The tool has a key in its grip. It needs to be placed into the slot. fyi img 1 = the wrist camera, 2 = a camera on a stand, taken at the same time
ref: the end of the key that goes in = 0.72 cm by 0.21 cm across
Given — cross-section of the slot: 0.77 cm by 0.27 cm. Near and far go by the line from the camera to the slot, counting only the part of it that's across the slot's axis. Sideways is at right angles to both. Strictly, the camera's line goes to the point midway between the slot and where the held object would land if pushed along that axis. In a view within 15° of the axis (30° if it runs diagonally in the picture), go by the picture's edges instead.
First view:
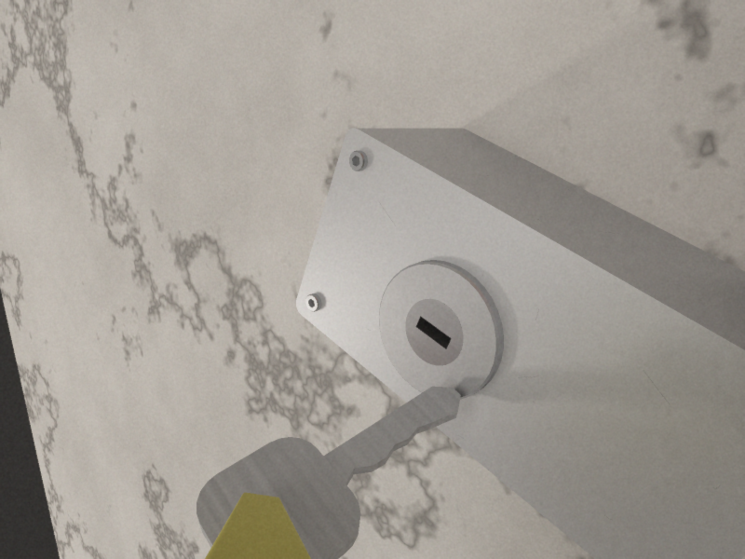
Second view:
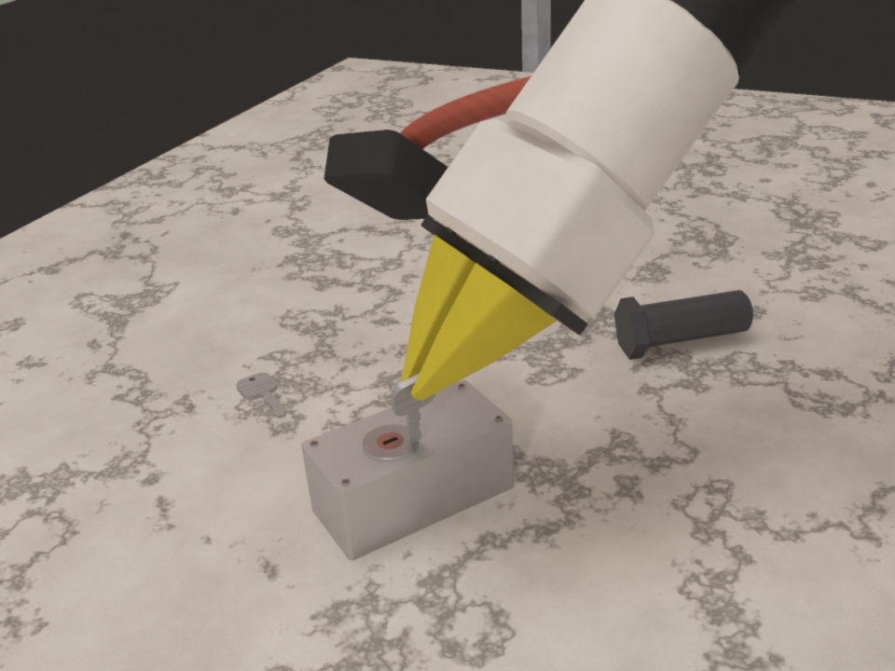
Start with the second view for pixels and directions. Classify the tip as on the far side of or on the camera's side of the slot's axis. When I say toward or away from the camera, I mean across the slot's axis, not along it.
camera's side
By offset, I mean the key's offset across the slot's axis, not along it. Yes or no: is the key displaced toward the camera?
Yes
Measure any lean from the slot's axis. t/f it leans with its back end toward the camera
true
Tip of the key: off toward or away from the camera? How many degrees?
Away, 20°
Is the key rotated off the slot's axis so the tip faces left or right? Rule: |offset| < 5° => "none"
none
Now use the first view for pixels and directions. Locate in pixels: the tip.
[455, 394]
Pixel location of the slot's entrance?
[433, 332]
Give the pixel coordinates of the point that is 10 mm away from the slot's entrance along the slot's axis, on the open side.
[402, 346]
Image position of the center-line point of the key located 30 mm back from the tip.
[325, 481]
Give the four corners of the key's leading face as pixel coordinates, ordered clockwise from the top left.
[452, 387], [460, 395], [458, 401], [451, 394]
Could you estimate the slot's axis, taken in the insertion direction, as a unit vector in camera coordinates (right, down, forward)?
[0.63, -0.19, 0.75]
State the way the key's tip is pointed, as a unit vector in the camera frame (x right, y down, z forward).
[0.78, -0.38, 0.50]
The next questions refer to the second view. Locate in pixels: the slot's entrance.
[390, 440]
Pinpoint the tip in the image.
[415, 440]
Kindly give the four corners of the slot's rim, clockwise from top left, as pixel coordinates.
[381, 442], [395, 436], [398, 439], [384, 445]
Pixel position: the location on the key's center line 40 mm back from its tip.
[413, 392]
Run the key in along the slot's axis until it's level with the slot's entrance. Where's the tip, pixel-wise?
[415, 442]
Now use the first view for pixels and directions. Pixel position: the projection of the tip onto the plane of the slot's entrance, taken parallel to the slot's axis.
[457, 393]
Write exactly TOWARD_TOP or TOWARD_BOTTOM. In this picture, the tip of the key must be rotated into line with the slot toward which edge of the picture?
TOWARD_BOTTOM
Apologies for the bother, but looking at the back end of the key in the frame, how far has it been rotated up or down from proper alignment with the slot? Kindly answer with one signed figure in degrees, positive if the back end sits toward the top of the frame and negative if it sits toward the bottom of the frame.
-3°
